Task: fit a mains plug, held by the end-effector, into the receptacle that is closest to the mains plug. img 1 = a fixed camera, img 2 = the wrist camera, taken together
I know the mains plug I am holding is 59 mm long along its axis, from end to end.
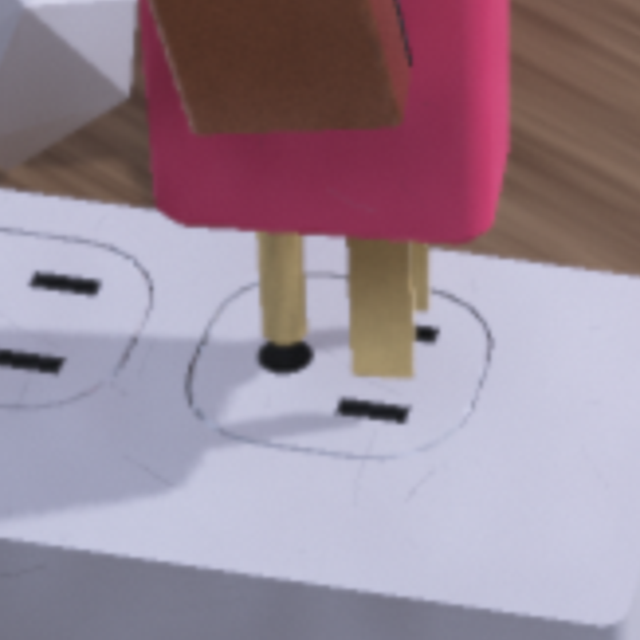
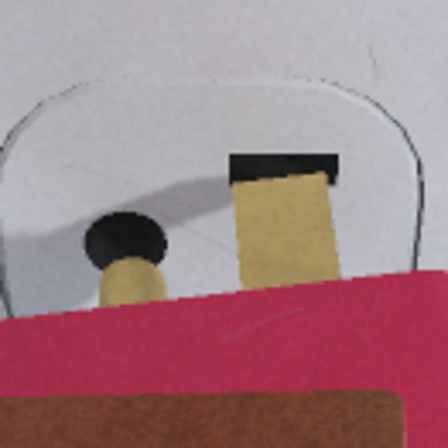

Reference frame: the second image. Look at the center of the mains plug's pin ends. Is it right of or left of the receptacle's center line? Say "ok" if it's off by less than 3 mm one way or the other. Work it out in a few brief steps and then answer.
Tip at (216,273), receptacle at (208,243)
Gap along the axis ≈ 3.3 mm
Pushed straight in, it lands at (214,242)
Its miss has a component of 5.4 px right
Scale that way ≈ 14.12 px/mm
Offset = 5.4 / 14.12 = 0.4 mm
Answer: ok
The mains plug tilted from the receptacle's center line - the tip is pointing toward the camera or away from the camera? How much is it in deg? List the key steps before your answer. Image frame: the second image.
If it were straight, the mains plug would be seen about 41° from end-on
It's seen about 33° from end-on
Its back end leans 41 - 33 = 8° toward the camera, so its tip points away from the camera
Answer: 8 degrees away
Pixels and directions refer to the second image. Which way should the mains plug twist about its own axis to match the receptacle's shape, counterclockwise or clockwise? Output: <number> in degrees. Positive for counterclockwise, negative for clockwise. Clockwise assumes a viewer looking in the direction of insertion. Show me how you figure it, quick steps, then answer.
Across its tip, its midline runs from (99,287) to (332,259)
Matched to the receptacle, that would run from (98,274) to (333,272)
So it's rolled about 7° counterclockwise
Answer: -7
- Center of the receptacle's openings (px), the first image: (340,363)
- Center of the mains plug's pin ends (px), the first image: (341,338)
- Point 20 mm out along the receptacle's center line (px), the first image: (326,210)
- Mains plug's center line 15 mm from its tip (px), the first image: (336,211)
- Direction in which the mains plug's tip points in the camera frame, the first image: [-0.05, 0.75, 0.66]
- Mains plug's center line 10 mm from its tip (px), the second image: (221,357)
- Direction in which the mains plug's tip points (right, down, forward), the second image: [-0.08, -0.70, 0.71]
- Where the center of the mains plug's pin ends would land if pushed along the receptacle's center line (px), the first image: (343,363)
